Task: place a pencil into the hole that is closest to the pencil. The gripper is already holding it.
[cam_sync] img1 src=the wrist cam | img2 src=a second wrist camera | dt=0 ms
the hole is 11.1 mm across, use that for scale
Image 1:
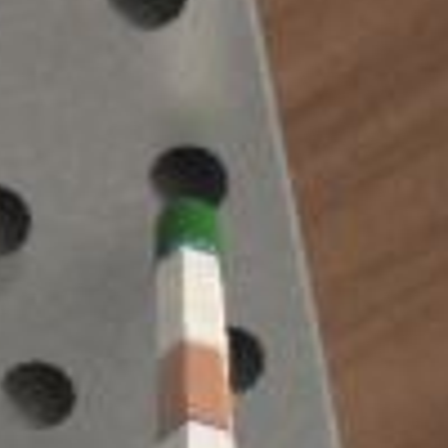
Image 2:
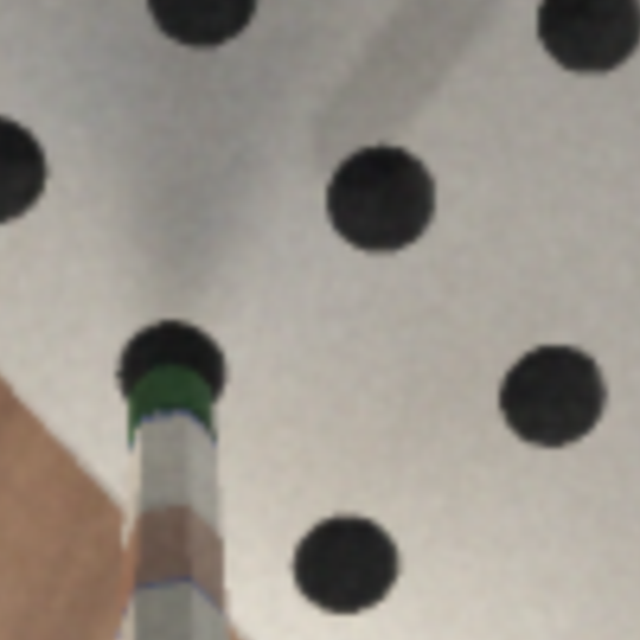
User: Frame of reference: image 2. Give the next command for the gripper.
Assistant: It's lined up and straight, so guide it straight in.
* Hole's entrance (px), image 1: (187, 183)
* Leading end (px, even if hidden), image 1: (187, 224)
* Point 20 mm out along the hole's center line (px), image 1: (190, 240)
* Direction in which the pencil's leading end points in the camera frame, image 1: [0.00, -0.32, 0.95]
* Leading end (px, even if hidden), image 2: (171, 403)
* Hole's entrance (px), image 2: (171, 373)
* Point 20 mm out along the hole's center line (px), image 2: (171, 429)
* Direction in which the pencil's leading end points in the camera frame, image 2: [0.00, 0.00, 1.00]
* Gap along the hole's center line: 13 mm
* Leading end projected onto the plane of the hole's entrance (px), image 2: (171, 367)
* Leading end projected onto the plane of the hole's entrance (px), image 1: (185, 187)
